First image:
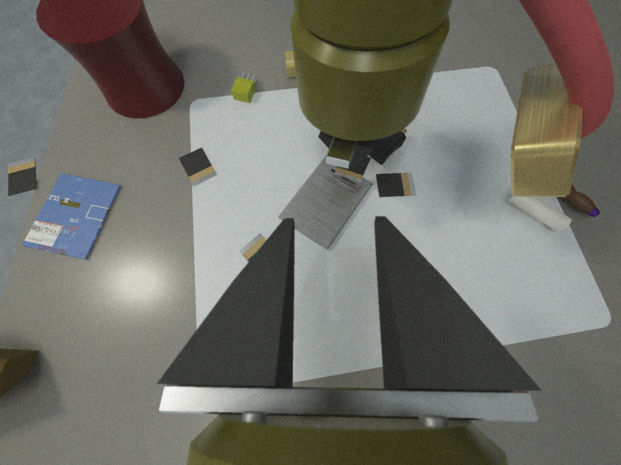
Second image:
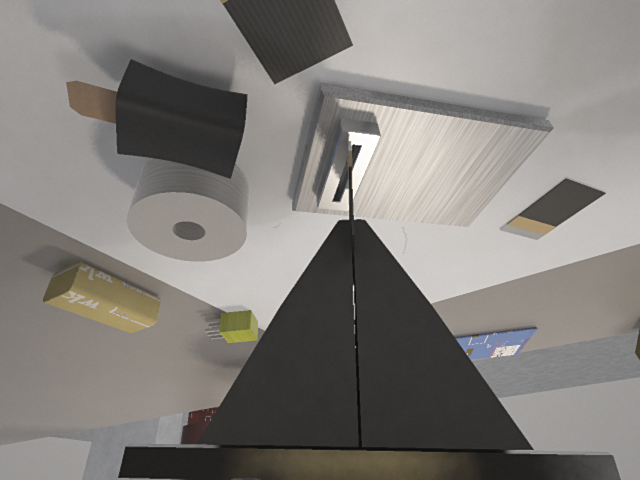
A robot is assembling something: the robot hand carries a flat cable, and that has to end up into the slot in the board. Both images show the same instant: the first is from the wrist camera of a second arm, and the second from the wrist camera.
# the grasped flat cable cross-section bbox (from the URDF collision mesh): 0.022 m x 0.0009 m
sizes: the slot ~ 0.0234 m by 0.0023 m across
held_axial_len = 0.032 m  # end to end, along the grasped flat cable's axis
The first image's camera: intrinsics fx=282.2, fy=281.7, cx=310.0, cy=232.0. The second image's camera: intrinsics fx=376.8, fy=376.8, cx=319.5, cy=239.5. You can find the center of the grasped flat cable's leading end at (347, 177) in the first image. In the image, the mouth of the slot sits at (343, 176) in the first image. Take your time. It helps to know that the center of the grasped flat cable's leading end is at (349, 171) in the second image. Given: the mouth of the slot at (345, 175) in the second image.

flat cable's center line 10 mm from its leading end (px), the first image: (349, 170)
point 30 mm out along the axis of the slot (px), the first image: (348, 156)
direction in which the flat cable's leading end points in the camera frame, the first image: [-0.07, 0.37, 0.93]
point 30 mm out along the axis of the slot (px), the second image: (358, 260)
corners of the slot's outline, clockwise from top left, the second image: (353, 144), (361, 145), (339, 202), (332, 201)
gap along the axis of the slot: 2 mm
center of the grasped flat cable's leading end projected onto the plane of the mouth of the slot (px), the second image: (349, 167)
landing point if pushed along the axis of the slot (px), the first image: (347, 178)
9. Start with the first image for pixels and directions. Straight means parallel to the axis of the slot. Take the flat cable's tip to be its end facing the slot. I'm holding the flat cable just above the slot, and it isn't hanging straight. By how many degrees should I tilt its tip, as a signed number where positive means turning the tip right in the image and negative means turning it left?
2°
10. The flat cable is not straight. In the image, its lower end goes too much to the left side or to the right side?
left
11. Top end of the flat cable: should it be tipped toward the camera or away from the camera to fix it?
toward
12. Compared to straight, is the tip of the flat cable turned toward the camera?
Yes
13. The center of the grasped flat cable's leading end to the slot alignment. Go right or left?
left
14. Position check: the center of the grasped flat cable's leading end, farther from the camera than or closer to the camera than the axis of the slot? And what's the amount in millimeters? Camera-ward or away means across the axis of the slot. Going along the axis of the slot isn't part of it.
1 mm closer
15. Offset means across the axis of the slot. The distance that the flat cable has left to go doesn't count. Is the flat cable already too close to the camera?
Yes
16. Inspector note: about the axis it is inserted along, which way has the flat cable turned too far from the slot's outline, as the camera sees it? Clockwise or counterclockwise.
counterclockwise
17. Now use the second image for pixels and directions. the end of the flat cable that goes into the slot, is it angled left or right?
right
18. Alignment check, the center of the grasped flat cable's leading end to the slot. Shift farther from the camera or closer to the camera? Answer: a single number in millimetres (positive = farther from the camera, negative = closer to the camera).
3
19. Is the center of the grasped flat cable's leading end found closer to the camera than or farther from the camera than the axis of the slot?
closer
